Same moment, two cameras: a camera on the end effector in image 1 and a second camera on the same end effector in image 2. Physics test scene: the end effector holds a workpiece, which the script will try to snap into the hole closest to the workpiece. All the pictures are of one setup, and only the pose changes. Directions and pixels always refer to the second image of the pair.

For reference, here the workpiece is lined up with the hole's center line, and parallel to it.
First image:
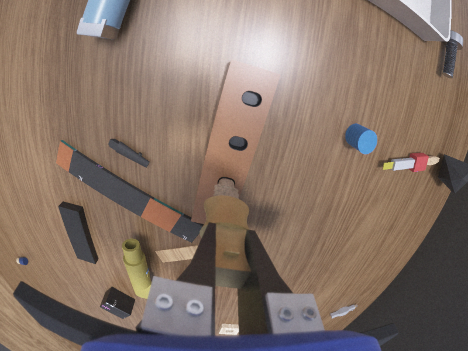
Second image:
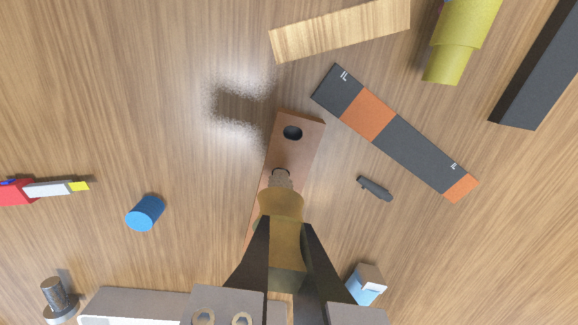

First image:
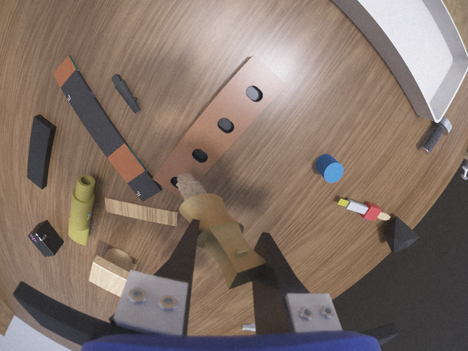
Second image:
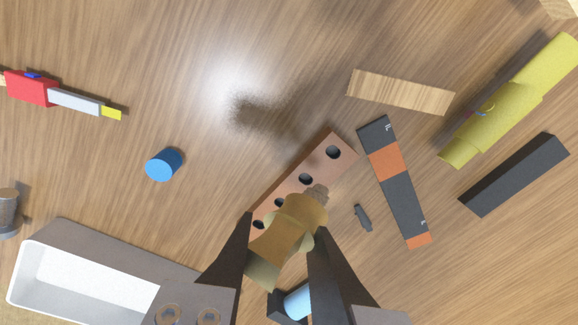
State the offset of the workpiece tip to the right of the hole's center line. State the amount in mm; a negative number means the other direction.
8.7

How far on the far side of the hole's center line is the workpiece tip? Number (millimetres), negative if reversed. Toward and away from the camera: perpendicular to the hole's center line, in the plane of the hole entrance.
-3.2
